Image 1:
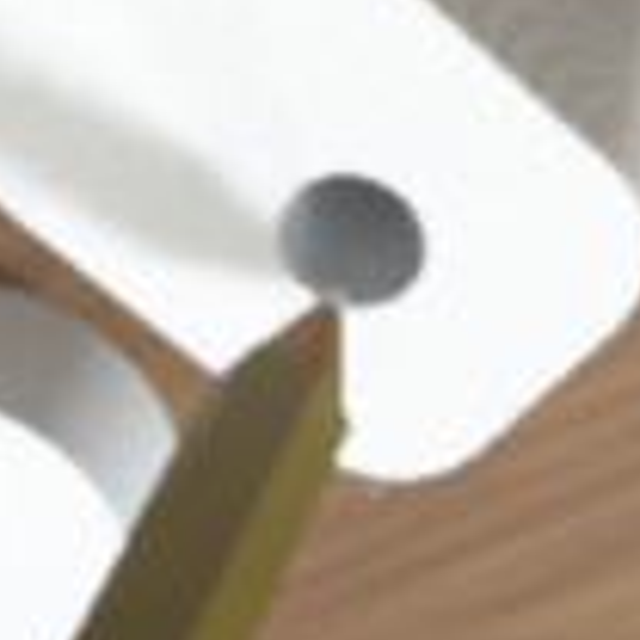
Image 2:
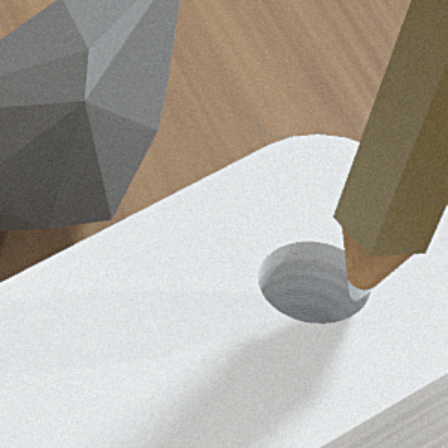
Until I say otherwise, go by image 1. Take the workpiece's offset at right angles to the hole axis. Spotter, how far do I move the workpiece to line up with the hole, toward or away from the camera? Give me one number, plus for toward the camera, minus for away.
+4.4 mm
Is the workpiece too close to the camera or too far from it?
Too far
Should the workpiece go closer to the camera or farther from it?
Closer
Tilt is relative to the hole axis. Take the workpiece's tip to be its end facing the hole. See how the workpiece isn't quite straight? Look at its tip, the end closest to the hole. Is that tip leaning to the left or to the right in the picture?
Right
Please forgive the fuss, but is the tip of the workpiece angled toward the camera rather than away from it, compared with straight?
Yes
